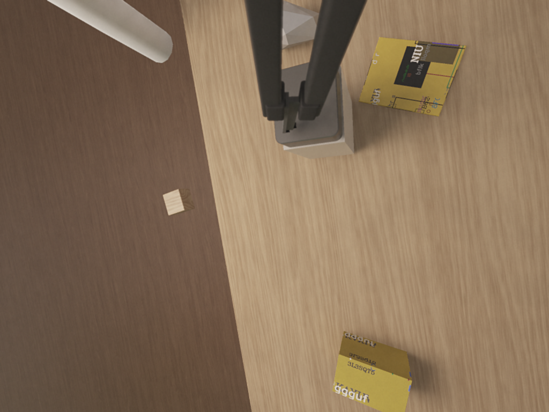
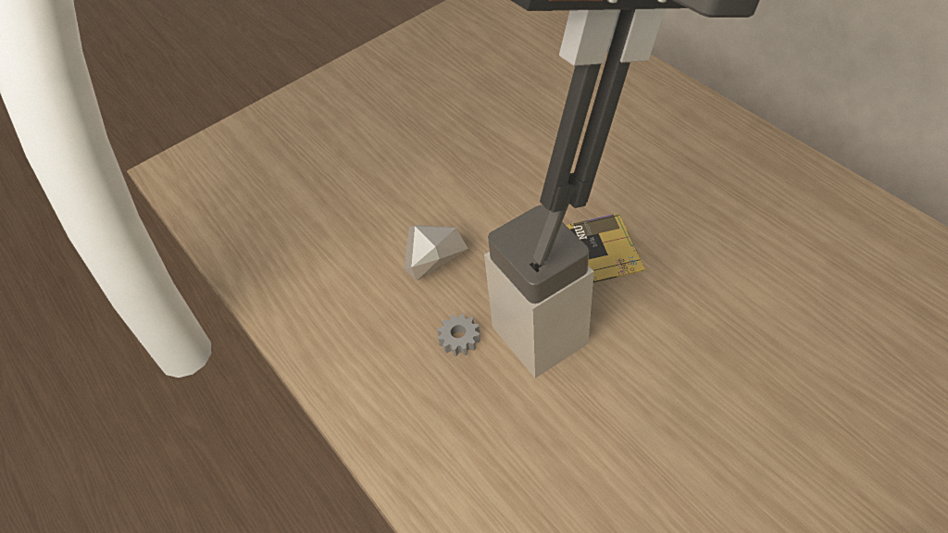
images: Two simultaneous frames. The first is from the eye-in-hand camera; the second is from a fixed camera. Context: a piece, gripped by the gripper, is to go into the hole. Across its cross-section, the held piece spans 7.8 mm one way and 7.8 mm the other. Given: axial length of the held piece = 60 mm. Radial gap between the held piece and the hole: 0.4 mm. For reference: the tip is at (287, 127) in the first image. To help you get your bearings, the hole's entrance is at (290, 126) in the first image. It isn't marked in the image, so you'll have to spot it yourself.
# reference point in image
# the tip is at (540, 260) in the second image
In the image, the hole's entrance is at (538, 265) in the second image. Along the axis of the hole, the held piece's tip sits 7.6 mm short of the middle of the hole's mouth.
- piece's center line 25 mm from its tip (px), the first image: (289, 118)
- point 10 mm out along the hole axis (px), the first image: (286, 123)
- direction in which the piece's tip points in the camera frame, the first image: [0.01, -0.09, 1.00]
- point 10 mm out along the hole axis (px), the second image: (538, 255)
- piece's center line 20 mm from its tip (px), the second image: (549, 237)
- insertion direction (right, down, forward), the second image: [0.08, 0.61, 0.79]
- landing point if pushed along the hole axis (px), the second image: (540, 267)
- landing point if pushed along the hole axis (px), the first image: (290, 129)
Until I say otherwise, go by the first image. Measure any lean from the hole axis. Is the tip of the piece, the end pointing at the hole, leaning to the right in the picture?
No
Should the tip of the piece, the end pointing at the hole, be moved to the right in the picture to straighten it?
Yes
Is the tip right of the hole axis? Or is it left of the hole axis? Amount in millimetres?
0.1 mm right
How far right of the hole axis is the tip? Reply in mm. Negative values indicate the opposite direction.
+0.1
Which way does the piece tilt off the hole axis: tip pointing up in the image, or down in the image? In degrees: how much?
1.3 degrees down
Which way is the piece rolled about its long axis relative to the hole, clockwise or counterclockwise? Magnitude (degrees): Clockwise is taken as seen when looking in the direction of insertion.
3.8 degrees clockwise
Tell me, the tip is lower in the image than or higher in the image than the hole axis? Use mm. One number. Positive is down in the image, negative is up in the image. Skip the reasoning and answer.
+2.9
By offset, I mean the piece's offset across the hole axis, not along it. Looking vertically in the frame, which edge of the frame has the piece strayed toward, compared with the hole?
The bottom edge
